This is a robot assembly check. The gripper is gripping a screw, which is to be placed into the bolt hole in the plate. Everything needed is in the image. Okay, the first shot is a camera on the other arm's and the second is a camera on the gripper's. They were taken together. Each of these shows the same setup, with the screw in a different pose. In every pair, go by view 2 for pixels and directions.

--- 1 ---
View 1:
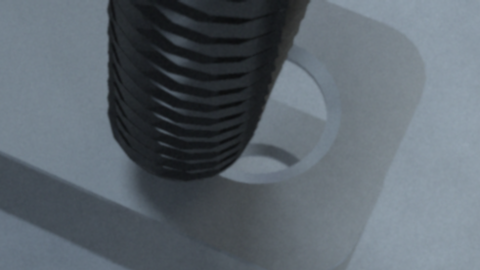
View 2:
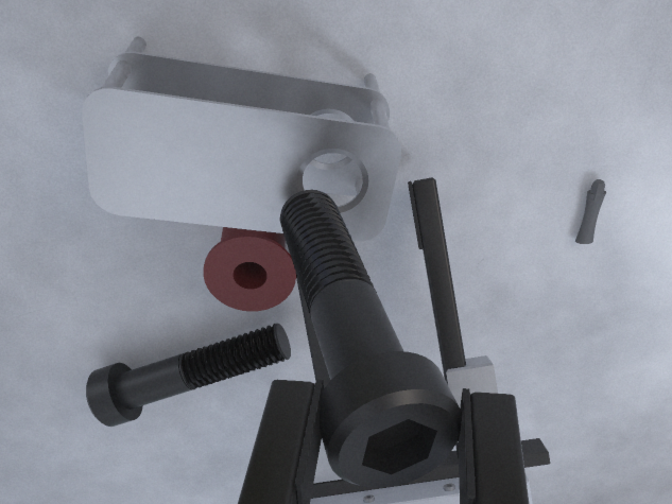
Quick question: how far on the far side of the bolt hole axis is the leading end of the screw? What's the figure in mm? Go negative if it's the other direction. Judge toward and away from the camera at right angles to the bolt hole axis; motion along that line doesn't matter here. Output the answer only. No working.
8.0
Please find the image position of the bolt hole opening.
(332, 182)
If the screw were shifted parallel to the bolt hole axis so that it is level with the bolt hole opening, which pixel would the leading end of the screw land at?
(308, 204)
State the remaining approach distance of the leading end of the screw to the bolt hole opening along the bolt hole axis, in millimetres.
6.9 mm

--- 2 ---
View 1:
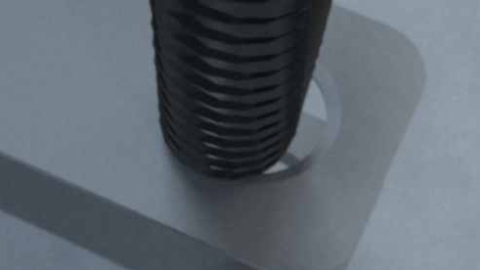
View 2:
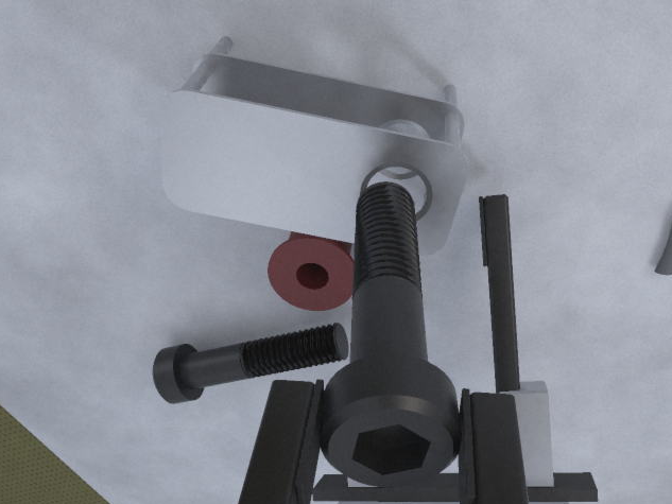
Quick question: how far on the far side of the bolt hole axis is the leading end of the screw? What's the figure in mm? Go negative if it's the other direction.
4.0
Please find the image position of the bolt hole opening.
(396, 195)
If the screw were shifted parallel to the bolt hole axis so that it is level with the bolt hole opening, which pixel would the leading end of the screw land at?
(385, 205)
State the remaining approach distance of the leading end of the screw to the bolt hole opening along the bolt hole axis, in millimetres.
0.8 mm

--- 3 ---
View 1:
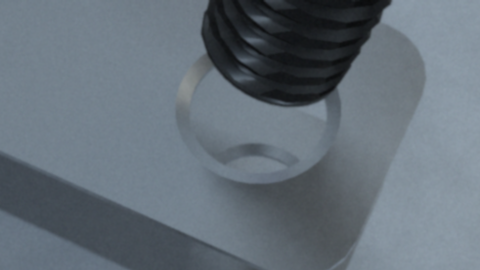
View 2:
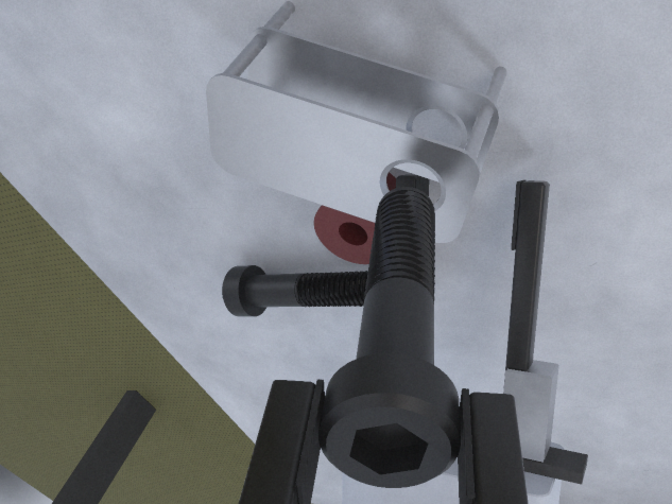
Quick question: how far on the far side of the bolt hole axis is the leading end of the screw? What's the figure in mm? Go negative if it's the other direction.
-1.5
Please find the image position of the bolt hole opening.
(412, 188)
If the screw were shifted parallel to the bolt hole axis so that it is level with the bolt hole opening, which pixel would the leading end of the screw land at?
(416, 186)
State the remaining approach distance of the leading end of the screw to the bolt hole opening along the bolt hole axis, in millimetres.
13.6 mm

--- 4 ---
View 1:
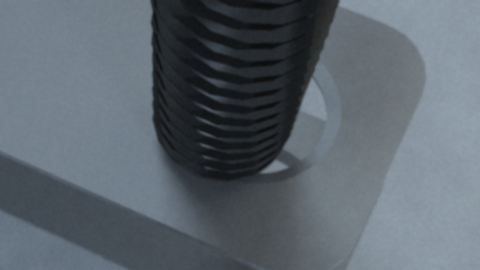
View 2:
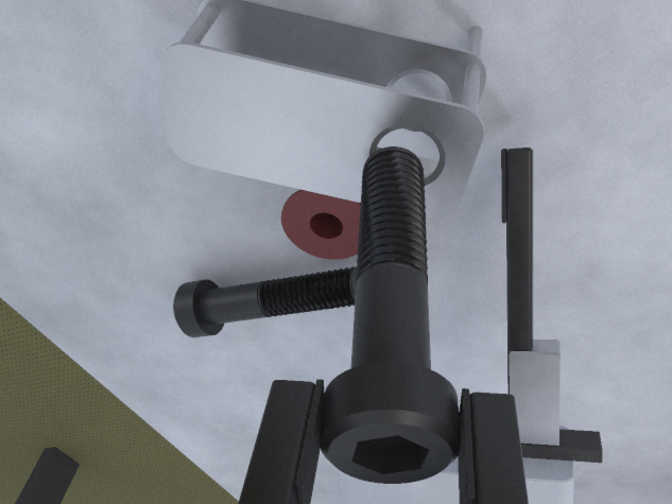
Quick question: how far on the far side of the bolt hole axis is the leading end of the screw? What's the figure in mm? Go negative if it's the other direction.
4.8
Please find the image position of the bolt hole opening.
(407, 157)
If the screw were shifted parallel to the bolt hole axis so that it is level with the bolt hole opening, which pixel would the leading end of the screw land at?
(393, 168)
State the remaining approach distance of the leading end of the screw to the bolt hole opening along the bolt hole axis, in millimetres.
1.4 mm

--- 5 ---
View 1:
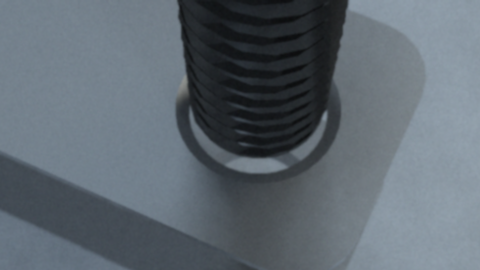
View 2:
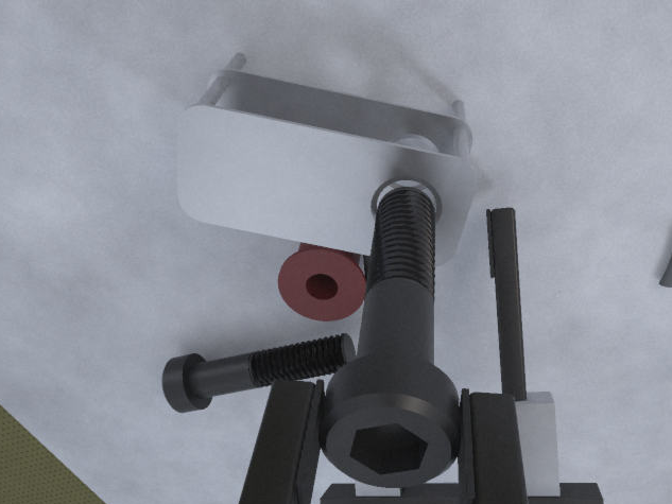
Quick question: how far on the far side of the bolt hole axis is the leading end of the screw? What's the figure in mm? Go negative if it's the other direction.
0.0
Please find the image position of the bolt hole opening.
(406, 208)
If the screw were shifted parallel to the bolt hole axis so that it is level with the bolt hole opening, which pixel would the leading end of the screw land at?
(406, 208)
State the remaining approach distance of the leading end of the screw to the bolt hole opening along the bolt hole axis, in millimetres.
2.1 mm

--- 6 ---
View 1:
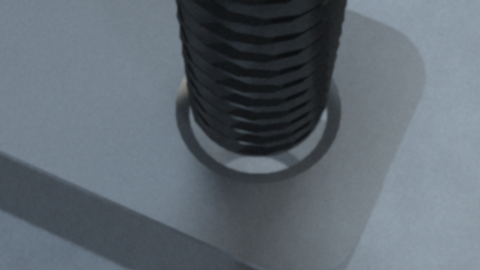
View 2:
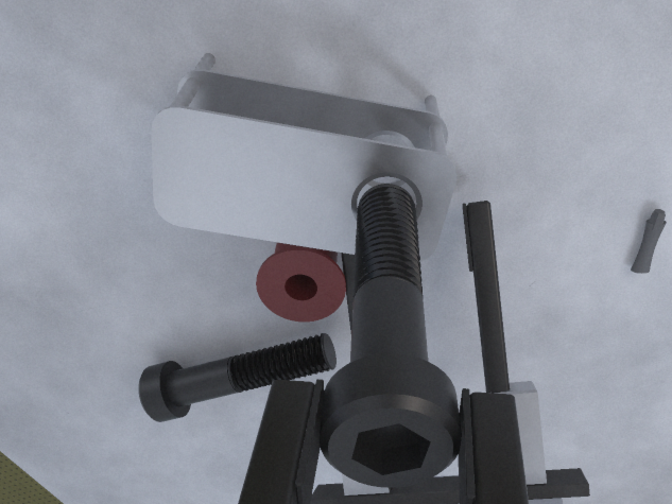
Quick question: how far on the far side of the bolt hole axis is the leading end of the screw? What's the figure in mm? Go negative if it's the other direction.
-0.1
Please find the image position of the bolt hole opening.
(386, 204)
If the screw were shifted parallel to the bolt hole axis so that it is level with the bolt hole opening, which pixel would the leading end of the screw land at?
(386, 204)
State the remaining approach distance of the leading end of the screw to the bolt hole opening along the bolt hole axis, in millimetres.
2.4 mm
